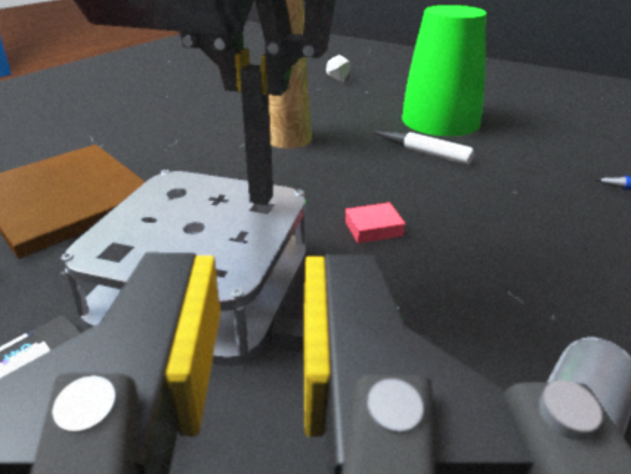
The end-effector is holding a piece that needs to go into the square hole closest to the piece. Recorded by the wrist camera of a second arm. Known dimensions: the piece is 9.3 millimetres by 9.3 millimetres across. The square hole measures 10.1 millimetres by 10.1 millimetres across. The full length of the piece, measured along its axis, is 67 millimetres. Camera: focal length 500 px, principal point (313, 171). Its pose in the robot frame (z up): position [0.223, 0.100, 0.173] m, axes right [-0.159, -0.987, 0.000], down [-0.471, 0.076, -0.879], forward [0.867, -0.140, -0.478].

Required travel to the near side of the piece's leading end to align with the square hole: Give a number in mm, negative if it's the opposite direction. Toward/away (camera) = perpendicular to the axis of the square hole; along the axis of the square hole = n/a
-0.2
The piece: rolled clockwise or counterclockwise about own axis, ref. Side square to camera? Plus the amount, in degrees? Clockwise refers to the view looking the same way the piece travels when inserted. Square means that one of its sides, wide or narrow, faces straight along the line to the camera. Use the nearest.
Can't tell exactly from this view: probably between 45.0° clockwise and 10.0° clockwise. I'd look again from closer, or from another side.
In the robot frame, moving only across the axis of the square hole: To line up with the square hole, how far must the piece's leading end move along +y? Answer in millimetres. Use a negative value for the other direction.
-0.1
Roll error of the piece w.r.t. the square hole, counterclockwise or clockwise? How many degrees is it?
Hard to tell from this view: probably between 31.0° clockwise and 4.0° counterclockwise. A closer look or another angle would help.
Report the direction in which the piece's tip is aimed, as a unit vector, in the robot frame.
[0.00, 0.00, -1.00]
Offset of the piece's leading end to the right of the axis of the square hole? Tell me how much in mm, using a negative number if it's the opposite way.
-0.1
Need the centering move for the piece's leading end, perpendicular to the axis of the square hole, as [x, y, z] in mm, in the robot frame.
[0.2, -0.1, 0.0]
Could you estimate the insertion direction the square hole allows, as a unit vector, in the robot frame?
[0.00, 0.00, -1.00]
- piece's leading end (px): (261, 199)
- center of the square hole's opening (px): (262, 207)
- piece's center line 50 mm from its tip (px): (256, 104)
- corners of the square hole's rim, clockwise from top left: (256, 200), (275, 203), (268, 213), (248, 210)
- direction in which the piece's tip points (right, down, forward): [0.00, 0.88, 0.48]
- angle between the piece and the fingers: 0.0°
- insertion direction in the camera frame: [0.00, 0.88, 0.48]
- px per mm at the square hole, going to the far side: 1.1
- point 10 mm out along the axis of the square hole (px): (261, 189)
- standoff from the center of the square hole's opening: 4.6 mm
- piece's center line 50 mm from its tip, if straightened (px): (256, 104)
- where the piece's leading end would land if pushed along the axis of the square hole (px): (262, 207)
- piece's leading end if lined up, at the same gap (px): (261, 199)
